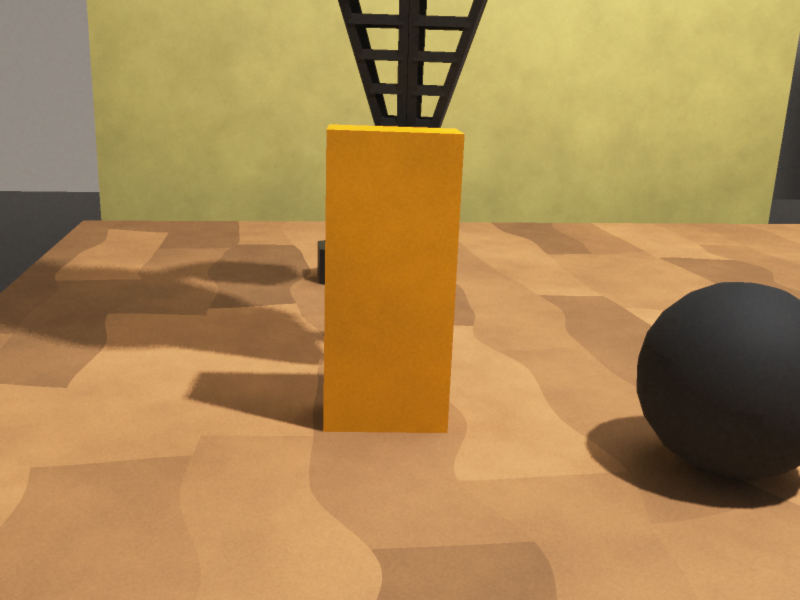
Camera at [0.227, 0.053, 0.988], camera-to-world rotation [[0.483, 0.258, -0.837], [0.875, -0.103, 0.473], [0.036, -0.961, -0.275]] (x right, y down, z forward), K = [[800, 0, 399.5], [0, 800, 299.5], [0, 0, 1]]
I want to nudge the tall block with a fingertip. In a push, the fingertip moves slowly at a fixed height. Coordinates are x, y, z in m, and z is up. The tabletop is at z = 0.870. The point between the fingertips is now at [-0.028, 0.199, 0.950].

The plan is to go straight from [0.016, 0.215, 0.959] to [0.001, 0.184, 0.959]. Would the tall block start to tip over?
Yes
